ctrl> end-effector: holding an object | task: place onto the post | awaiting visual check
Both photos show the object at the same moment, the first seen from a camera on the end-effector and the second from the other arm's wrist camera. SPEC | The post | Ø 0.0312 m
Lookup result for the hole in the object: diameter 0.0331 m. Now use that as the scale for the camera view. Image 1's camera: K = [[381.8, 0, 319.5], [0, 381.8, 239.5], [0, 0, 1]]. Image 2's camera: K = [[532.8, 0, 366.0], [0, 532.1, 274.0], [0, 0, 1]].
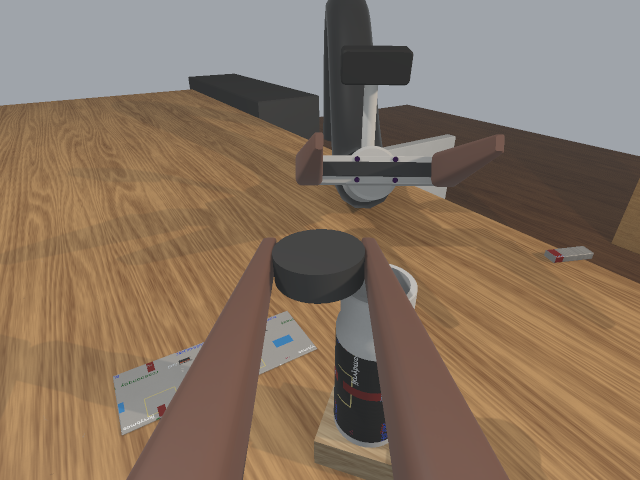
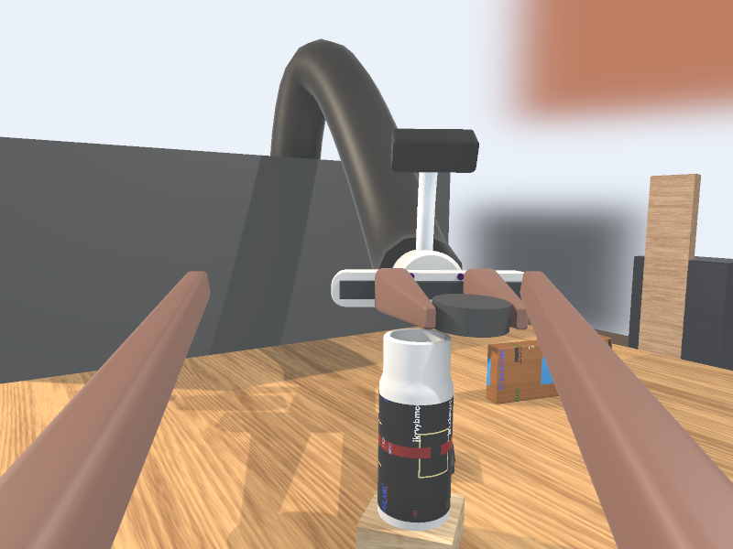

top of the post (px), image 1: (379, 282)
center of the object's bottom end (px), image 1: (319, 276)
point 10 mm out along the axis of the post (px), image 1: (381, 261)
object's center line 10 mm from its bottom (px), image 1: (318, 255)
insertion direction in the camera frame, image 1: [0.00, 0.87, 0.50]
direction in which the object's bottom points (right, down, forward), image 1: [0.03, 0.88, 0.47]
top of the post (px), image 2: (417, 335)
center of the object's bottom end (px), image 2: (469, 327)
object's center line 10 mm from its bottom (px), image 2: (471, 306)
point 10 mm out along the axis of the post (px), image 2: (417, 314)
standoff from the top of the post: 3.6 mm
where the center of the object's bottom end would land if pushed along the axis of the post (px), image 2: (469, 335)
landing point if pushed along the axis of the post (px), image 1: (319, 284)

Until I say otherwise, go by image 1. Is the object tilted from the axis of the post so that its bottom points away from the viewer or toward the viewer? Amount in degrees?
toward, 1.6°

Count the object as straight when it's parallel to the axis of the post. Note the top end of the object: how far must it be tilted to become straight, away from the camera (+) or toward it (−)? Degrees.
-1.6°

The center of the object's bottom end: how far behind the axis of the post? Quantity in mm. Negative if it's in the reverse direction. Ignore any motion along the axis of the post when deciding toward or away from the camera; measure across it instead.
-3.7

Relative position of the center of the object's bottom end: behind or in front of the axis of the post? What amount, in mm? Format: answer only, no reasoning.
in front, 3.7 mm

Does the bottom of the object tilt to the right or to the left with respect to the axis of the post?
right

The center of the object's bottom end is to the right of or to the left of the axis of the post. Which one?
left

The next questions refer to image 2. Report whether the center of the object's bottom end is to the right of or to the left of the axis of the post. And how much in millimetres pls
right, 24.0 mm

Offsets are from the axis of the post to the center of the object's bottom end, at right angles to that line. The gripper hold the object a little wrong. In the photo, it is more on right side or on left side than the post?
Right side

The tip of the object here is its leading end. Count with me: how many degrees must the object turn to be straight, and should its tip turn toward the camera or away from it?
1.5 degrees, toward the camera.

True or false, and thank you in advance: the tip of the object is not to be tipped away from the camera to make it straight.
True
